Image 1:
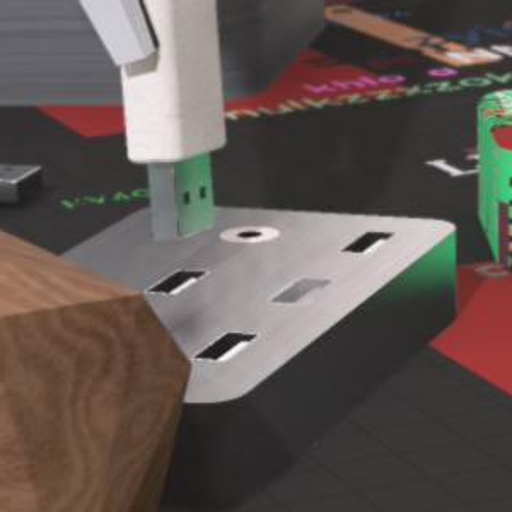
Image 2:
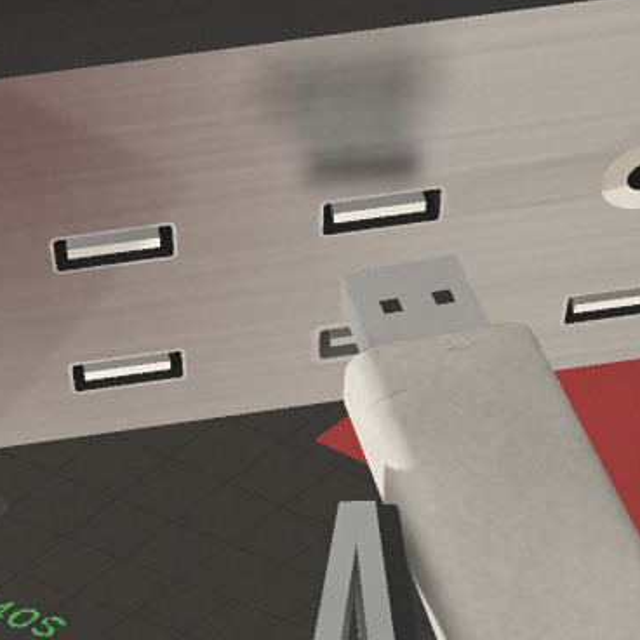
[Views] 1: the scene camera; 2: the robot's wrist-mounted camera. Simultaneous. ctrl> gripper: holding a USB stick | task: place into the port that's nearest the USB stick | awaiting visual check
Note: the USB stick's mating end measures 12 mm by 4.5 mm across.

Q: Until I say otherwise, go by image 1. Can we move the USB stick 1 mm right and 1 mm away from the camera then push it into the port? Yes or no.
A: No. That move goes the wrong way. Tilt the USB stick's back end 6° towards the camera, pivoting on its tip. Roll it 2° counterclockwise, as seen from its back end. Move the USB stick 1 mm left and 1 mm away from the camera. Then slide it straight in.
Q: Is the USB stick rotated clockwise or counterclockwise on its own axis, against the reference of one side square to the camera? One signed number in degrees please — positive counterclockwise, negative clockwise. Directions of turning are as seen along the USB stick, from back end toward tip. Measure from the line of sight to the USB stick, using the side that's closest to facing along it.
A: -28
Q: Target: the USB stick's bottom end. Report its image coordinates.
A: [184, 233]
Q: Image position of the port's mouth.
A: [177, 281]
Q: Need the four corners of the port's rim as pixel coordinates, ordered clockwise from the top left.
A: [145, 291], [179, 270], [208, 272], [174, 294]
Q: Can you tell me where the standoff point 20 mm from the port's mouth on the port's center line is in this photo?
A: [170, 152]
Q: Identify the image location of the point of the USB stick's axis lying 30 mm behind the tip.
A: [168, 32]
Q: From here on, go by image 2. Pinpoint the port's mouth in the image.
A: [381, 211]
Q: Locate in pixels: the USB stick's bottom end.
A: [397, 278]
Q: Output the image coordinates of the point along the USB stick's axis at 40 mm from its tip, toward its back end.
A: [546, 603]
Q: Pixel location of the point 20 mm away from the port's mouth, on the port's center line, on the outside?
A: [428, 362]
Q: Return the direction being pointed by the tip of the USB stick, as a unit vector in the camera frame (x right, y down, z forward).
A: [-0.20, -0.65, 0.73]
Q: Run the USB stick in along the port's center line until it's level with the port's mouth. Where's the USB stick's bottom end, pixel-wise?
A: [380, 222]
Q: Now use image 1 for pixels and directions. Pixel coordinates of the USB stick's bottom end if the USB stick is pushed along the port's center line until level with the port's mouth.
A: [186, 282]
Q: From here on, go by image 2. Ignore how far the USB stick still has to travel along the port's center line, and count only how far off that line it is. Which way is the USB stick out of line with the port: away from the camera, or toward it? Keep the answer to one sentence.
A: It is out of line away from the camera.
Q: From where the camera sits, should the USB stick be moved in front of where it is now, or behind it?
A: in front
